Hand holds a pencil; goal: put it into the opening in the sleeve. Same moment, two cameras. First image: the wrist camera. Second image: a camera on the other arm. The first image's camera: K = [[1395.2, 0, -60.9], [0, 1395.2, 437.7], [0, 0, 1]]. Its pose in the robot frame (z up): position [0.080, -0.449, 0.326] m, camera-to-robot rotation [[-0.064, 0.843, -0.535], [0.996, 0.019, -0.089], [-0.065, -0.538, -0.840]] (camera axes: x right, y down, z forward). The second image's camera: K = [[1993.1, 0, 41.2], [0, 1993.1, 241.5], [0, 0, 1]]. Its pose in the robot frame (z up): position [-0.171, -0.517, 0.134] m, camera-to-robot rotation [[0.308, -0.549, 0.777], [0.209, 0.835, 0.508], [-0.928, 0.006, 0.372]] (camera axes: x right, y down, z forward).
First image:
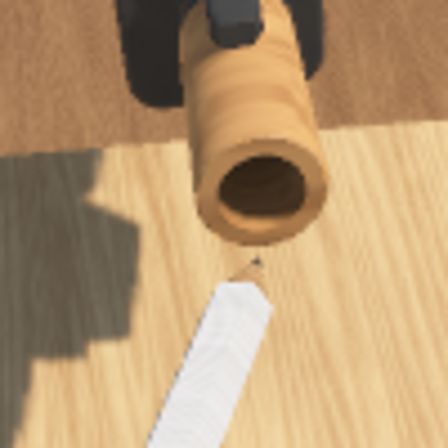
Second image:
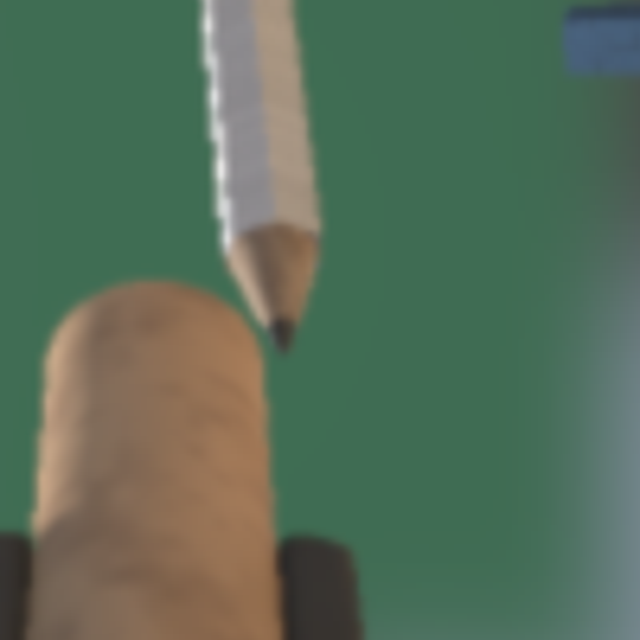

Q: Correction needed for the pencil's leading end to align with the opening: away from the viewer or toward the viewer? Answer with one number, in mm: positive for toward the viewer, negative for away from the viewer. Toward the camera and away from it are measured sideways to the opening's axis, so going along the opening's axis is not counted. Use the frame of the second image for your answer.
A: -0.8
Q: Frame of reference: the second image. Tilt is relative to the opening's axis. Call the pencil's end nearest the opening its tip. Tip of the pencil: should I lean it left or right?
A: Left.
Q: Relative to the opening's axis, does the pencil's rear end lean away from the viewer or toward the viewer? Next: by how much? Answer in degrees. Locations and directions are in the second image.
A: Toward, 18°
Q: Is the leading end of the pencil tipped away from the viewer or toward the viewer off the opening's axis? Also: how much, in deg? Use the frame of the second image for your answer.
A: Away, 18°
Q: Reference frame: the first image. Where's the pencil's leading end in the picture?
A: [257, 261]
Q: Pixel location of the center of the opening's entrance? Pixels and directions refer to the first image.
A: [261, 193]
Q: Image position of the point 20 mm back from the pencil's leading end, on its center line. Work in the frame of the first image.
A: [221, 348]
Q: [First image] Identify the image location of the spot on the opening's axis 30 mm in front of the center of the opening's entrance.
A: [285, 334]
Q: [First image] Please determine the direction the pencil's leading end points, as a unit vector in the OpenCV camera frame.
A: [0.38, -0.64, 0.67]
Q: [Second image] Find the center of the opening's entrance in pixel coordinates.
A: [154, 367]
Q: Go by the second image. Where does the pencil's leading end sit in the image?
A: [284, 353]
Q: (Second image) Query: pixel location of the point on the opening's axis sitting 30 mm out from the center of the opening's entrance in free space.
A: [155, 183]
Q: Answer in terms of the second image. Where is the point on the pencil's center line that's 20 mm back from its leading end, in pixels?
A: [264, 171]
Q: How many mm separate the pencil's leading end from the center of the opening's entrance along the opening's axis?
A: 0.3 mm
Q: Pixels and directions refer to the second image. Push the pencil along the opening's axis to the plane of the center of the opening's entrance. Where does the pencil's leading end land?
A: [284, 355]
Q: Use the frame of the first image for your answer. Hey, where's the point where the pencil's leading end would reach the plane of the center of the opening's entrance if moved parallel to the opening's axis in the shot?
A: [257, 260]
